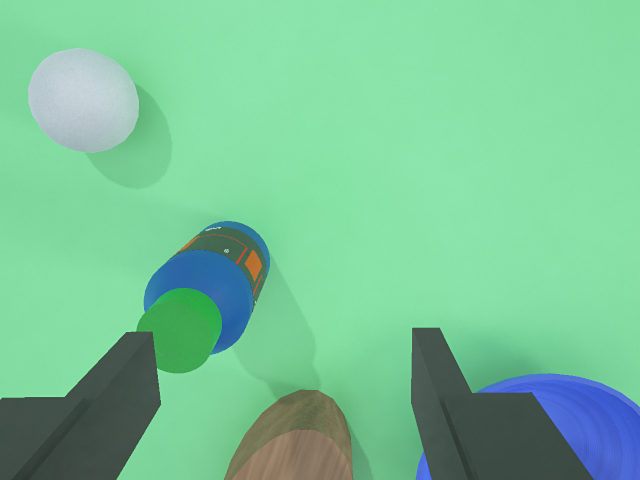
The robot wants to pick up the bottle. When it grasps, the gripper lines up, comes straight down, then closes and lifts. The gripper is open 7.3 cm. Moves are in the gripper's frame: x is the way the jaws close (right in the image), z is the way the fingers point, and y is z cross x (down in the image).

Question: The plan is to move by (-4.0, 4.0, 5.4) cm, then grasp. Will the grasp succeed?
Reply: No

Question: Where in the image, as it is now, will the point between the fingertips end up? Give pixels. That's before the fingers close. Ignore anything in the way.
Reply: (204, 389)

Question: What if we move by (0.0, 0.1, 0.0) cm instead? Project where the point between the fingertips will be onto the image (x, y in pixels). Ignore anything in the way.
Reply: (284, 367)

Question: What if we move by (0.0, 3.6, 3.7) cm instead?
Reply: (297, 401)
